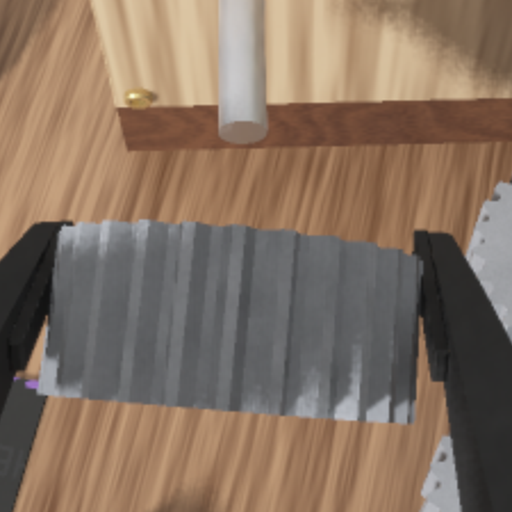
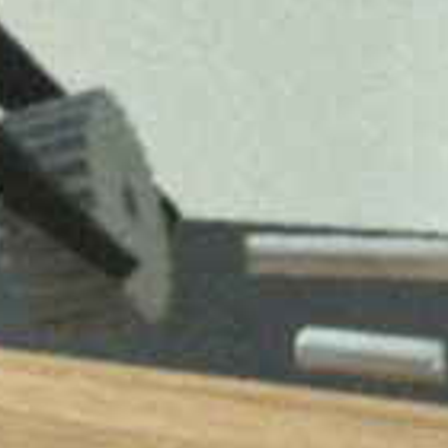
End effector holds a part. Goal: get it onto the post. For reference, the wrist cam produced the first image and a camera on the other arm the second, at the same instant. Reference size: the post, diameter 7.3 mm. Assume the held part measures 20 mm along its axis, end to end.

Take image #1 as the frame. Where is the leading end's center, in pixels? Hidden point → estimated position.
(242, 248)

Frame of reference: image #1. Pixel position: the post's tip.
(242, 132)

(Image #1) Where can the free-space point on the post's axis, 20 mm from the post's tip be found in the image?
(243, 259)

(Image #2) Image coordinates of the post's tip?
(248, 254)

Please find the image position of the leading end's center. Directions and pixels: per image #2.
(130, 204)

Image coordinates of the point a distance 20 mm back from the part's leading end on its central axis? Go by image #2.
(36, 227)

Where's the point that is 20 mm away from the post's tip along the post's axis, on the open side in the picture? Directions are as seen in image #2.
(142, 251)

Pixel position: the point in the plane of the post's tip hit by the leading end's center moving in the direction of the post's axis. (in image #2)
(249, 206)

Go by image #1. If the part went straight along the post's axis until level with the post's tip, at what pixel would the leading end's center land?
(241, 101)

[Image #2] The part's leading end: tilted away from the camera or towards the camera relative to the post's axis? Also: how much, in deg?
towards, 9°

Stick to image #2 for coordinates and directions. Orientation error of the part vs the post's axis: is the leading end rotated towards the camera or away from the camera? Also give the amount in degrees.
towards, 9°

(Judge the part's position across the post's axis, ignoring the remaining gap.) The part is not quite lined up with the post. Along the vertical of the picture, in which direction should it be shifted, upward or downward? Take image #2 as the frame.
Downward

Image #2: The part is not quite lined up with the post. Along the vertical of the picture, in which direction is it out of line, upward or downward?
Upward

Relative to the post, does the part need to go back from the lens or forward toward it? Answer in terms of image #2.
Back from the lens, 2 mm.

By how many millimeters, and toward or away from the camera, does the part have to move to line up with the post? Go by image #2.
2 mm away from the camera.

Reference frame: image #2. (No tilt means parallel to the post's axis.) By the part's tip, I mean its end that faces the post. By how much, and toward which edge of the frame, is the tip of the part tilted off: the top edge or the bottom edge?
14° toward the top edge

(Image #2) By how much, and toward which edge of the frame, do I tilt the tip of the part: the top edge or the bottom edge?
14° toward the bottom edge
